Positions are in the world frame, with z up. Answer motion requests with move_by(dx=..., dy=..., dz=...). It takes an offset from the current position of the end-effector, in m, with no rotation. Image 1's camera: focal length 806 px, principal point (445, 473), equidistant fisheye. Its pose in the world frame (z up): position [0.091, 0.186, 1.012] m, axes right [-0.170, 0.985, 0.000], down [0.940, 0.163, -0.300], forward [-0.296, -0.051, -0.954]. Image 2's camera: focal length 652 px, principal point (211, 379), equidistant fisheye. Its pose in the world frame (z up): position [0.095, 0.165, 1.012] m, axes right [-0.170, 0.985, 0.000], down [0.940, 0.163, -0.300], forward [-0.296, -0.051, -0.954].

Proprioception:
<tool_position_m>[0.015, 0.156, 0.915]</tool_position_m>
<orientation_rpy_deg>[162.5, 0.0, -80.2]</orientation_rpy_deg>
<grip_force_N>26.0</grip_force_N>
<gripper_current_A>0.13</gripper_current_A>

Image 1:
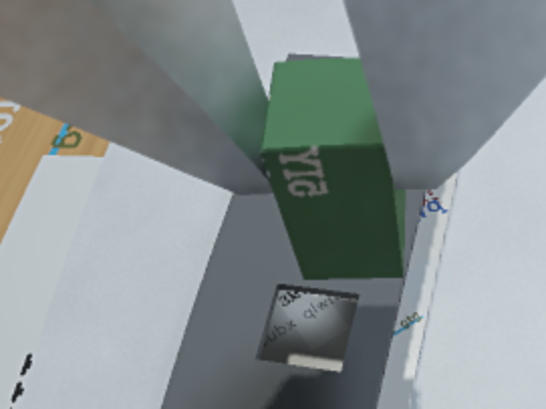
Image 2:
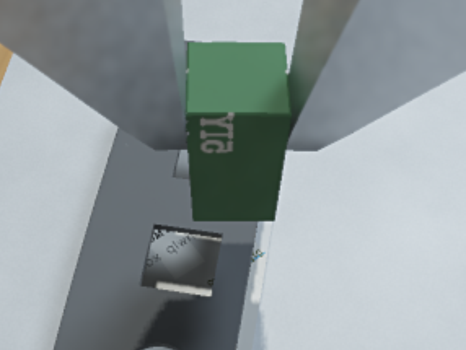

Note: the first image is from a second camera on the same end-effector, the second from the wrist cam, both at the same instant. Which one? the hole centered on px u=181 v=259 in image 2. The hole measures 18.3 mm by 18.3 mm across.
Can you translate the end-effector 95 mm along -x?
move_by(dx=-0.095, dy=0.000, dz=0.000)
